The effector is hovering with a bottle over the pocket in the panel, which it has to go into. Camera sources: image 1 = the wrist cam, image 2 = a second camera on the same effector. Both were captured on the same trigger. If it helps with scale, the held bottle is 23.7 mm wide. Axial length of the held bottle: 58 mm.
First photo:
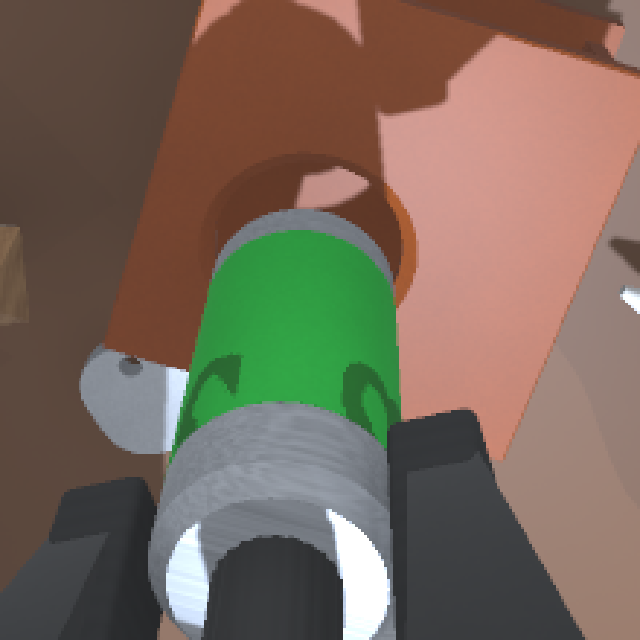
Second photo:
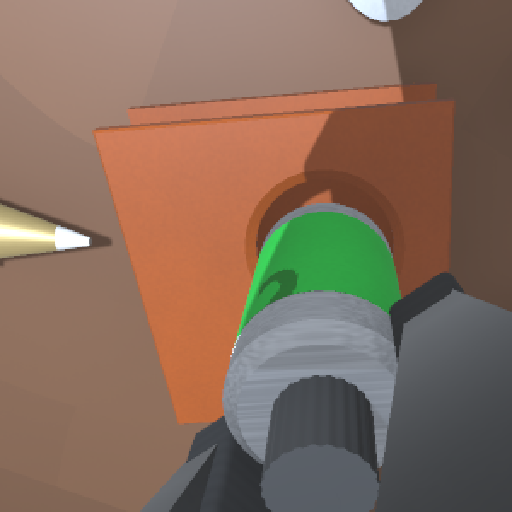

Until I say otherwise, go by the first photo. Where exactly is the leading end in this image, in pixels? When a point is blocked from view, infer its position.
(303, 281)
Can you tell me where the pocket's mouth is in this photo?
(307, 252)
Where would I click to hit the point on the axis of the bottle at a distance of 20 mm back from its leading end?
(294, 386)
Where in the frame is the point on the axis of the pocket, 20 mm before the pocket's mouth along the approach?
(299, 347)
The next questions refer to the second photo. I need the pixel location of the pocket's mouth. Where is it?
(325, 252)
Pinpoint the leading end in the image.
(326, 265)
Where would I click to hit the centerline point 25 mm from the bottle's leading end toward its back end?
(324, 332)
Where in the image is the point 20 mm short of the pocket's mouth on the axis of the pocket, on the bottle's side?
(324, 298)
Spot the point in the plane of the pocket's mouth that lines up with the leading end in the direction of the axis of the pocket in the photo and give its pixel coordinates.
(326, 251)
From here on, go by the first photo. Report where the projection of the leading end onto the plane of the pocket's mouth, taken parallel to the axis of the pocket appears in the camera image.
(305, 253)
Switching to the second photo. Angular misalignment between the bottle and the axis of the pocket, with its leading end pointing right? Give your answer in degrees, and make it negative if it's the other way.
0
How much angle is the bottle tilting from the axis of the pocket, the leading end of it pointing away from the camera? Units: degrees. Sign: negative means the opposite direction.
0
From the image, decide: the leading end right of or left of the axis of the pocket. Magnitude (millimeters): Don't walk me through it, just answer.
Right, 0.2 mm
